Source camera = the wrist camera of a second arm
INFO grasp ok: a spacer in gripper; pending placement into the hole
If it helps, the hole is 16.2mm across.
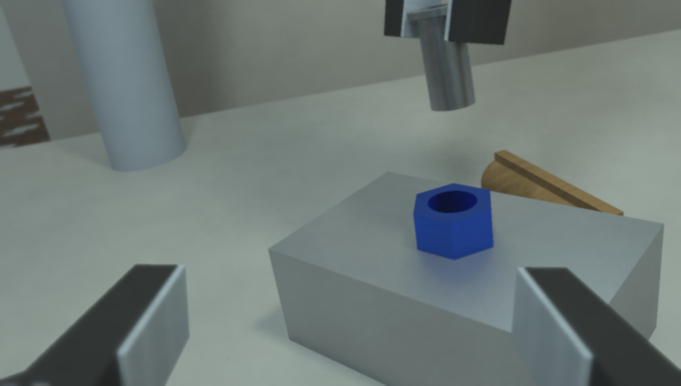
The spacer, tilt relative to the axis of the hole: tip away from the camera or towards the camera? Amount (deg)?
5° towards
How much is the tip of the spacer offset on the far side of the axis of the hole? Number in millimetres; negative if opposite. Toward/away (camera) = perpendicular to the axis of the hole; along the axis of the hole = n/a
2.6
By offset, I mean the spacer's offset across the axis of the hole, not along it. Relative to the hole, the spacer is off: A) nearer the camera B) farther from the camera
B
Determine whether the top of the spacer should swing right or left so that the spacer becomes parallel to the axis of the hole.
right
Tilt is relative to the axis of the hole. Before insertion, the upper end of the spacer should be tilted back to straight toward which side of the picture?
Right
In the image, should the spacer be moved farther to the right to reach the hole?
No
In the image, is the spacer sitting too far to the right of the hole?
Yes
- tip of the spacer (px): (453, 105)
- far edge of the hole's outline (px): (451, 190)
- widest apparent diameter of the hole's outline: 50 px
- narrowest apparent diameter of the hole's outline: 22 px
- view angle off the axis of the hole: 63°
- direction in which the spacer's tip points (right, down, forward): [0.21, 0.92, 0.32]
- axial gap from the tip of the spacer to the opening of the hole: 31.8 mm
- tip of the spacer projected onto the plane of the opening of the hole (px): (460, 197)
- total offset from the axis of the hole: 3.8 mm
